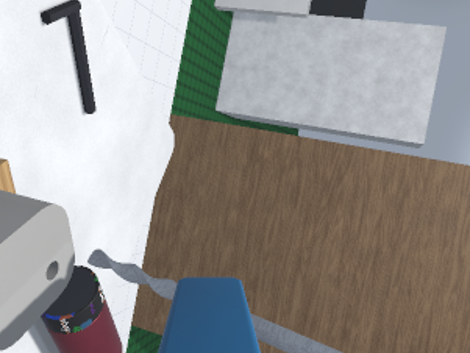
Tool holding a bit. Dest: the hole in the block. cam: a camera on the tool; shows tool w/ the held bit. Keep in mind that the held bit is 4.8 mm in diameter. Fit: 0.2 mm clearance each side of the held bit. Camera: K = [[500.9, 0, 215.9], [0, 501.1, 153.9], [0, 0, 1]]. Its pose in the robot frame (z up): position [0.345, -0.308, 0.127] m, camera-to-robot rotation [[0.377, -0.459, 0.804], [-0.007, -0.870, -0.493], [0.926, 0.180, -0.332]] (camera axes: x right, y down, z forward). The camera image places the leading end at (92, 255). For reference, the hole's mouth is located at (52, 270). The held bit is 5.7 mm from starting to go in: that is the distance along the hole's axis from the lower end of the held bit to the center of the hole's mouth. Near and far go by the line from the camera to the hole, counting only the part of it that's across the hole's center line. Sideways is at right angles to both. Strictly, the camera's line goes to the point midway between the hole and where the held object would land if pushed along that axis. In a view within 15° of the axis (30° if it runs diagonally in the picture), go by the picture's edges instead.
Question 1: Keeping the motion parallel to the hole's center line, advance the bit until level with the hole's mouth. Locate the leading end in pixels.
(75, 250)

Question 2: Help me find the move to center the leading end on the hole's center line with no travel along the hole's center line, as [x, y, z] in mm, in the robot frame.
[-10.0, 1.1, 0.0]

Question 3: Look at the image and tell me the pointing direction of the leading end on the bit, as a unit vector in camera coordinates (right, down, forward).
[-0.87, -0.25, 0.43]

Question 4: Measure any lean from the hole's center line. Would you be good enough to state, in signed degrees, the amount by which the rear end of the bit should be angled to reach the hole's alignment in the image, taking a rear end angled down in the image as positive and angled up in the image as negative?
-5.9°

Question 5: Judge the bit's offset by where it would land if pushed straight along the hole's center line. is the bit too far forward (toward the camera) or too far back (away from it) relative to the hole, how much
too far back, 7.4 mm

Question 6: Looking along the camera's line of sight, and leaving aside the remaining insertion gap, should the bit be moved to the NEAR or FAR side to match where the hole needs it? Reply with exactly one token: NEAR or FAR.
NEAR

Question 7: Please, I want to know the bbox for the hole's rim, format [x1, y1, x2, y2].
[46, 261, 58, 280]

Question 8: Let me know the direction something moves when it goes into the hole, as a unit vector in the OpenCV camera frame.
[-0.93, -0.18, 0.33]

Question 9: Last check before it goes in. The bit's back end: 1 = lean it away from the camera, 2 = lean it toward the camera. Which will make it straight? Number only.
1

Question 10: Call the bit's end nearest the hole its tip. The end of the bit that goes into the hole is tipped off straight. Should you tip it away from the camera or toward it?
toward

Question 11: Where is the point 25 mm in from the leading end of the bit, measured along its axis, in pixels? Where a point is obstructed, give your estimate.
(166, 288)

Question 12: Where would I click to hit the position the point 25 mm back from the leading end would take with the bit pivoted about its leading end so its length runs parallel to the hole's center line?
(173, 279)

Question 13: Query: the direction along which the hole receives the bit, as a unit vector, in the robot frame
[0.00, 0.00, -1.00]

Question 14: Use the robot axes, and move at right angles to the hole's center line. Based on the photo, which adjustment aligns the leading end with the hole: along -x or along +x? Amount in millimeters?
10.0 mm -x

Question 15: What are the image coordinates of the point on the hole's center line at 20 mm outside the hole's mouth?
(117, 291)

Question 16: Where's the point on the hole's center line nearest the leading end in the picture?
(70, 276)
